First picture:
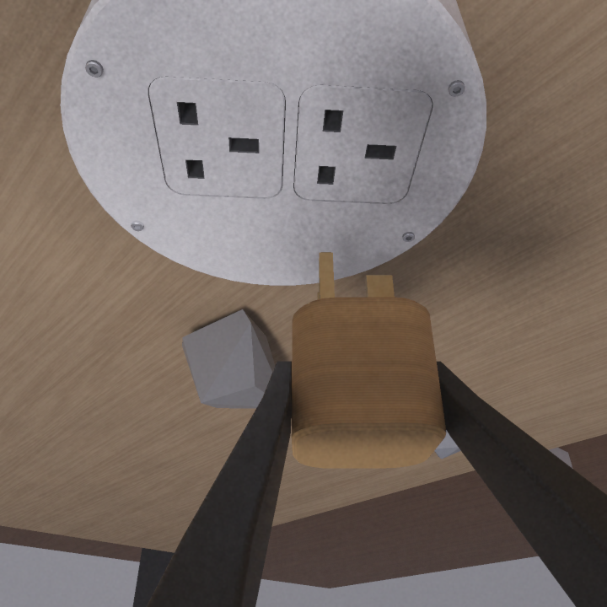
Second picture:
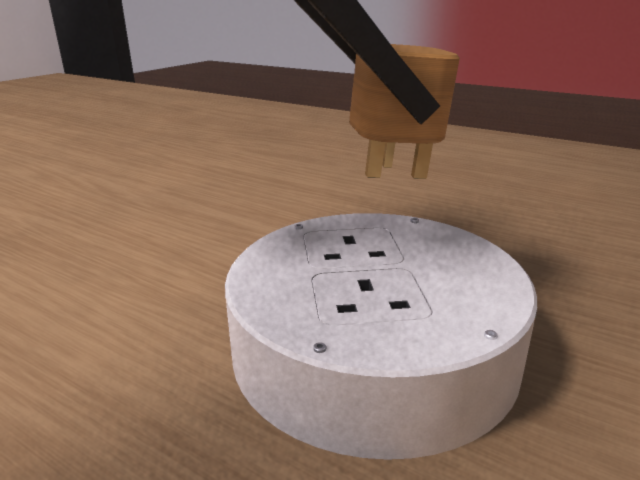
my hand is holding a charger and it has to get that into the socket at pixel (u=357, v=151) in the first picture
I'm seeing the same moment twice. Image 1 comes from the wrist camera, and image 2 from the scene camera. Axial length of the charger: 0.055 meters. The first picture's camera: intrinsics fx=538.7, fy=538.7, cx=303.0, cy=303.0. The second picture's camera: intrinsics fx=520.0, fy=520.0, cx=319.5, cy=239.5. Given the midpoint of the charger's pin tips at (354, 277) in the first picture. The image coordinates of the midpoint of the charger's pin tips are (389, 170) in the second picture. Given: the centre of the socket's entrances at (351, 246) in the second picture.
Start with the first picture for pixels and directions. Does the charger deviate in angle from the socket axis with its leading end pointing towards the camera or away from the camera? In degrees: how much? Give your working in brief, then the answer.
Leading end at (354, 277)
50 mm back along its center line: (364, 434)
If it were straight, that would be at (365, 428)
The difference has a component of 6.6 px away from the camera
At about 1.45 px/mm, that's 6.6 / 1.45 = 4.6 mm
Its tail end leans asin(4.6 / 50) = 5° that way, so its leading end points towards the camera
Answer: Towards, 5°
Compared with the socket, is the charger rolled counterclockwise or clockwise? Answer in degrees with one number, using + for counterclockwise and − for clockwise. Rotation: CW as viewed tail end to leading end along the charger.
3
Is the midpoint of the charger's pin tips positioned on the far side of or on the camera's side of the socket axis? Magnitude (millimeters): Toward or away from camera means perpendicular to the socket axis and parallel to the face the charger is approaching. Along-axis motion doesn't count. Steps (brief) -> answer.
The first picture: leading end at (354, 277), socket at (357, 151)
The second picture: leading end at (389, 170), socket at (351, 246)
Let g be the gap along the axis, d the offset away from the first picture's camera, and s the offset to the right in the first picture
s ≈ -4.4 mm
In the first picture it looks 37.9 mm out along the axis: 0.63 g + 0.77 d + 0.01 s = 37.9
In the second picture it looks 17.2 mm across the axis (right is positive): 0.93 d - 0.36 s = 17.2
Solving: g = 39.7 mm, d = 16.8 mm
Answer: Far side, 16.8 mm
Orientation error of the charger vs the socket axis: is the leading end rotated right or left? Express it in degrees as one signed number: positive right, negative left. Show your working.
Leading end at (354, 277)
50 mm back along its center line: (364, 434)
If it were straight, that would be at (365, 428)
The difference has a component of 1.6 px left
At about 3.81 px/mm, that's 1.6 / 3.81 = 0.4 mm
Its tail end leans asin(0.4 / 50) = 0° that way
Answer: 0
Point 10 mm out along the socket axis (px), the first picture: (359, 171)
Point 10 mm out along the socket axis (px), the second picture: (351, 228)
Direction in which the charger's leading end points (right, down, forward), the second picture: [-0.08, 0.90, 0.43]
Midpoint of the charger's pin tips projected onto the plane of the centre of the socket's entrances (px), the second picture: (385, 245)
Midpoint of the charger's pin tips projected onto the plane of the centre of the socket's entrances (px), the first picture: (348, 190)
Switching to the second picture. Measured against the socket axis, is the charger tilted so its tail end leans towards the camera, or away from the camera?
Away
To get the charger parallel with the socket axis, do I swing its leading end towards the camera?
No
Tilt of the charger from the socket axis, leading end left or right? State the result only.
Left
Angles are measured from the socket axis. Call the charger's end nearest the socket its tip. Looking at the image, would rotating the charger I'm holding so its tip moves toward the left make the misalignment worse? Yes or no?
Yes
